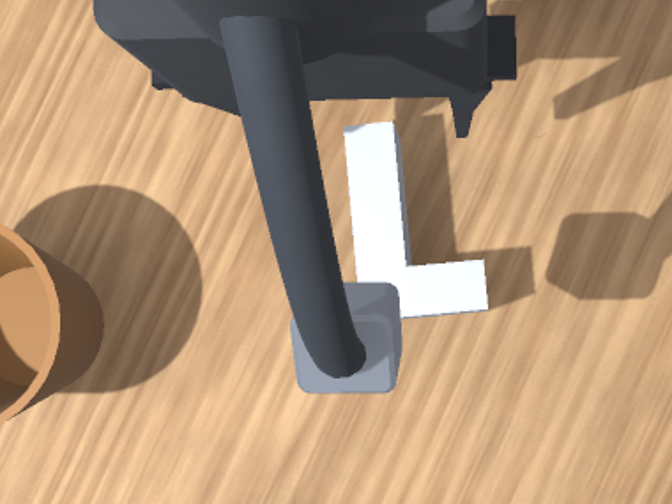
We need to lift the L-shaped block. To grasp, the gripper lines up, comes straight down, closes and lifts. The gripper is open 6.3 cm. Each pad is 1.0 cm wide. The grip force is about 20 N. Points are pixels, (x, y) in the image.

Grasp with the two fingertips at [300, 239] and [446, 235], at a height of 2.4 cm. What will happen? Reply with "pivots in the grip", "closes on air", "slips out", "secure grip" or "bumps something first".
secure grip
